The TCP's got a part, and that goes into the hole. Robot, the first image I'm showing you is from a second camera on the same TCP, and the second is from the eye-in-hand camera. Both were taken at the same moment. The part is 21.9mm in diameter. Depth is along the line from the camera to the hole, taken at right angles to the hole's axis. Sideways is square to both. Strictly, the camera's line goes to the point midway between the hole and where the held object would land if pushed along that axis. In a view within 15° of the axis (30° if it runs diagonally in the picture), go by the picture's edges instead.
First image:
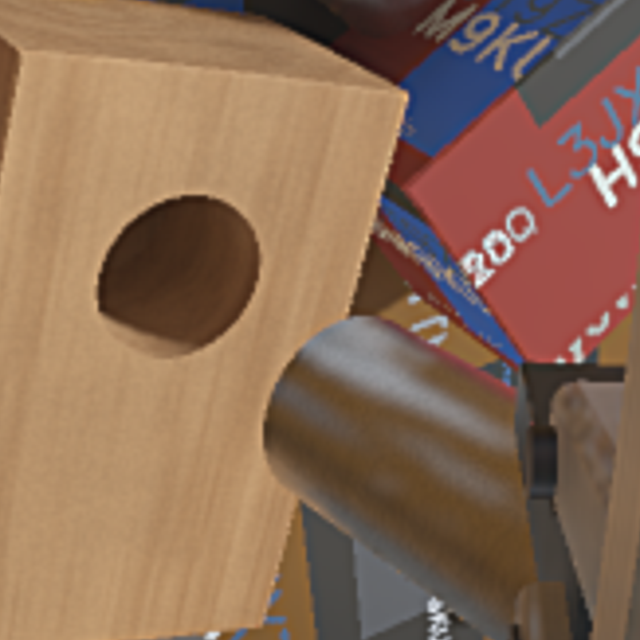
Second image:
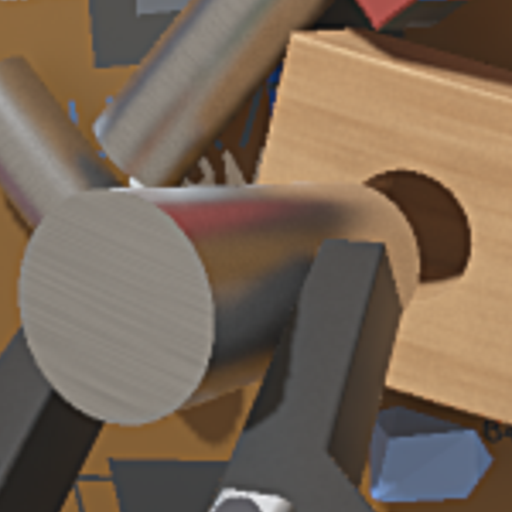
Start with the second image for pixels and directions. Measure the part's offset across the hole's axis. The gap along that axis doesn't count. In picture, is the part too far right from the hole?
Yes

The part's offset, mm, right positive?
1.0 mm

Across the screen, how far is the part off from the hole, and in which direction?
1.0 mm to the right

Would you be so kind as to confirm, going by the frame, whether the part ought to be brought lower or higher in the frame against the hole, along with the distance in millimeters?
Lower, 3.4 mm

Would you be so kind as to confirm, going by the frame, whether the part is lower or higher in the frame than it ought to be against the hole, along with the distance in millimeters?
Higher, 3.4 mm

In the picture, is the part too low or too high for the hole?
It's too high in the picture.

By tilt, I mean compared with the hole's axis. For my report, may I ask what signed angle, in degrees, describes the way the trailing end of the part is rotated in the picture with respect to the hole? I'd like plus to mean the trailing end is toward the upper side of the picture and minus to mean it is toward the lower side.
+7°

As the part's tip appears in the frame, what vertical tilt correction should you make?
Tip tilted up

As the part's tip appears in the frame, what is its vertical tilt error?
Tip tilted down

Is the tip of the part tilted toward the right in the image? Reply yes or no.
yes
